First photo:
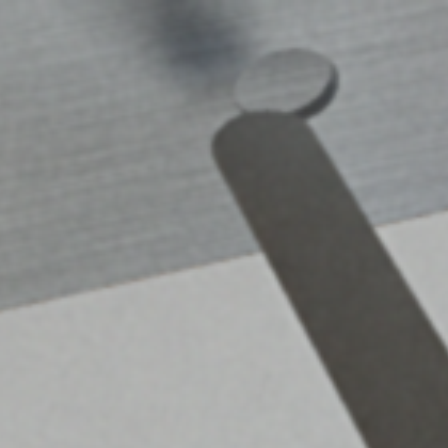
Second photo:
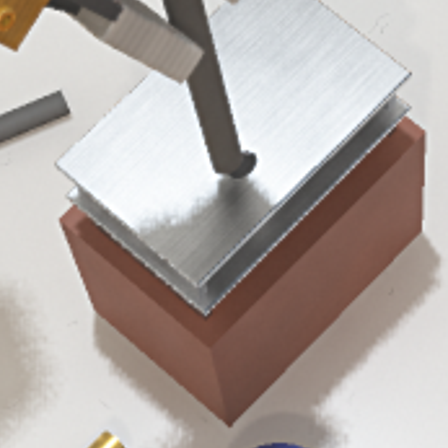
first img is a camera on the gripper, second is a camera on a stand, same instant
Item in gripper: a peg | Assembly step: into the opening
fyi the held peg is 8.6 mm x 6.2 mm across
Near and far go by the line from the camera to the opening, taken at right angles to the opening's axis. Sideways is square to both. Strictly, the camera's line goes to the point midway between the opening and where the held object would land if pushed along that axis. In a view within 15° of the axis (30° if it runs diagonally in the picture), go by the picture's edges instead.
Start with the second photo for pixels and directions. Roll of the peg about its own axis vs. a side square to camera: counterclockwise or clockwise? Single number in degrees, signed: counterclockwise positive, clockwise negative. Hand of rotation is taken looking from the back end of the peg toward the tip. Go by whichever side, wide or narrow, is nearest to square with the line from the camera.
22
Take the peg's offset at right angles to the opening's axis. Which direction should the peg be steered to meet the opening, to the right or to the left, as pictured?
It should be steered to the right.
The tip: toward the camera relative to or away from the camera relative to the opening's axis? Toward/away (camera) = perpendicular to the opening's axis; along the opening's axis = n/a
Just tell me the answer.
Toward
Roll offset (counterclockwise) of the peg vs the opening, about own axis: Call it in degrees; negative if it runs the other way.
-11
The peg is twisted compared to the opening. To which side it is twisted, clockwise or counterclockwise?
Clockwise
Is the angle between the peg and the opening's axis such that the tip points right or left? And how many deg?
Right, 3°
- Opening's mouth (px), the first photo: (287, 88)
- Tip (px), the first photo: (265, 147)
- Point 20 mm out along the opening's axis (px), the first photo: (371, 211)
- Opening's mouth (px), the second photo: (242, 164)
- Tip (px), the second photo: (227, 161)
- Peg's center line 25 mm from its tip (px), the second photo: (214, 113)
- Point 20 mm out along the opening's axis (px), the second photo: (235, 126)
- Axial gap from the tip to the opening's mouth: 8 mm
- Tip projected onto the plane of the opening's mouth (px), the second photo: (230, 176)
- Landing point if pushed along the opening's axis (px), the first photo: (234, 99)
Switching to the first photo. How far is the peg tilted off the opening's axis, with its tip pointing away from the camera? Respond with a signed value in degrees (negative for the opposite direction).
2
